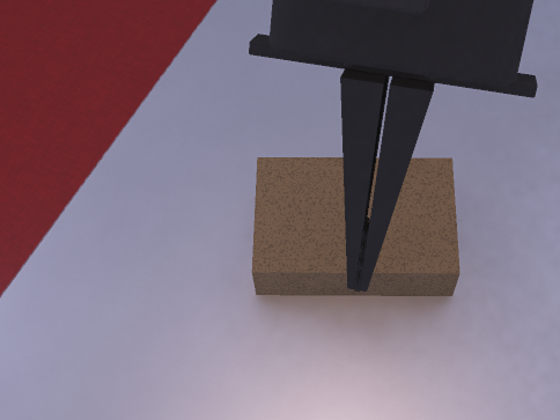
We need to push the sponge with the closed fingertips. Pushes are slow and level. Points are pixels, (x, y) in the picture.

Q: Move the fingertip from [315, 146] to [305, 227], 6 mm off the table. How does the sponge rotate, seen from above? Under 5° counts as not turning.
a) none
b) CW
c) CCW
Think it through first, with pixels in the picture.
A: In the picture, it goes mostly down.
The center of mass is at [354, 226]. Projected to the push's height, it's at [353, 234].
The push's line passes left of the center of mass.
Pushing down, left of the center of mass, turns it counterclockwise.
Answer: c
